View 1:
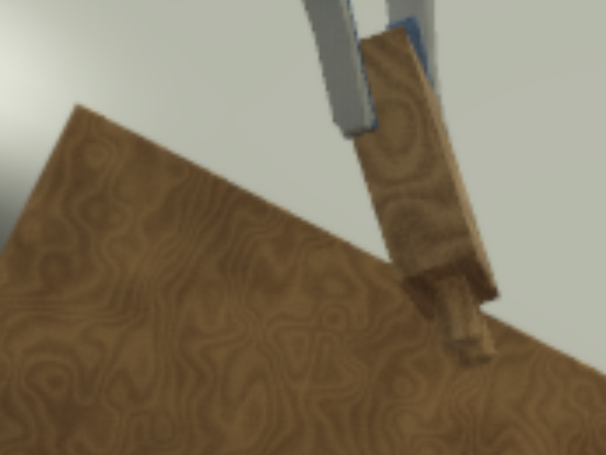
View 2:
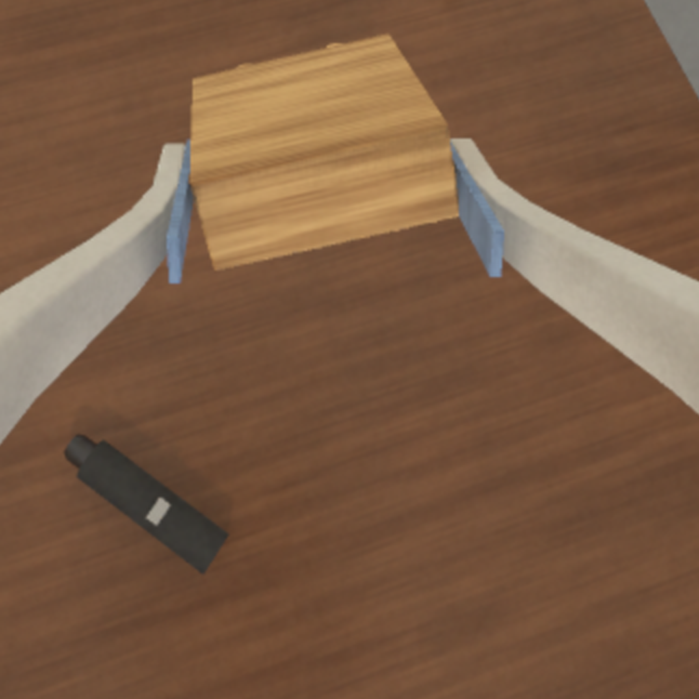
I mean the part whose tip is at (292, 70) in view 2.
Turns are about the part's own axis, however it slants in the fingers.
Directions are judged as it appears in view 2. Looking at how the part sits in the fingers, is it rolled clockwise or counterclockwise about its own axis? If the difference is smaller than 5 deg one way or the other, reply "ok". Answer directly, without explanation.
counterclockwise

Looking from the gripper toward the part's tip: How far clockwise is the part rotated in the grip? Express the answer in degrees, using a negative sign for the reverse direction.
-11

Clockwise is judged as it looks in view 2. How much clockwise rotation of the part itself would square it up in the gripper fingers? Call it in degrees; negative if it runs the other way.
11
